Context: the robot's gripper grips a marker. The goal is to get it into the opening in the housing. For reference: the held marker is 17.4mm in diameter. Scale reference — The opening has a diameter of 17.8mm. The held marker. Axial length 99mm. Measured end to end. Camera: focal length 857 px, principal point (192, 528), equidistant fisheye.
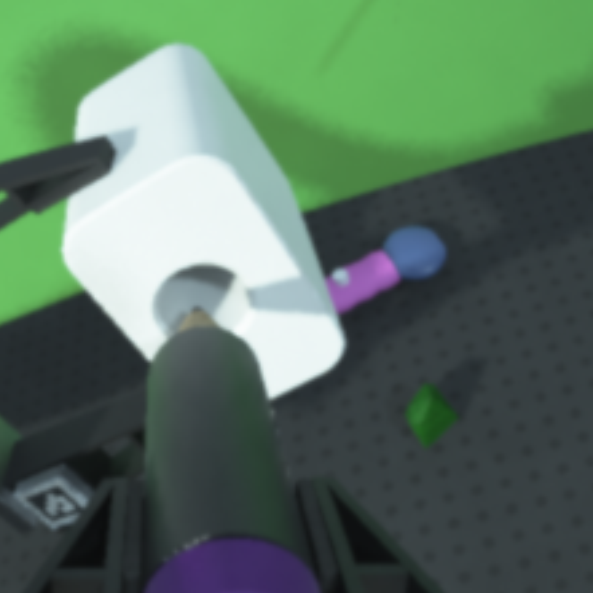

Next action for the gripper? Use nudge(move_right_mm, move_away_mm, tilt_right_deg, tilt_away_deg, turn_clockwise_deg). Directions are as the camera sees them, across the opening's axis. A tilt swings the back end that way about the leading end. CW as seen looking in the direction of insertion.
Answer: nudge(1.4, 1.1, 0, 16, 0)
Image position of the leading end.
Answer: (197, 309)
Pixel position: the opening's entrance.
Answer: (204, 306)
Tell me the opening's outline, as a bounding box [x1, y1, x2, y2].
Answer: [157, 267, 250, 343]
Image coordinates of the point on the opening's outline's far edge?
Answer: (209, 343)
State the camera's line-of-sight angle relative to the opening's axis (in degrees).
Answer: 34
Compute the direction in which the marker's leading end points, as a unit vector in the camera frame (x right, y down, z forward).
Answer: [-0.03, -0.55, 0.84]
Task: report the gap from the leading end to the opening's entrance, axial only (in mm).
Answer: 2
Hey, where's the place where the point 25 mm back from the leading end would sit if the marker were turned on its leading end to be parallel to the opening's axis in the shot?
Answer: (208, 394)
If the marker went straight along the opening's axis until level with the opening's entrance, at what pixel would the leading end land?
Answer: (196, 302)
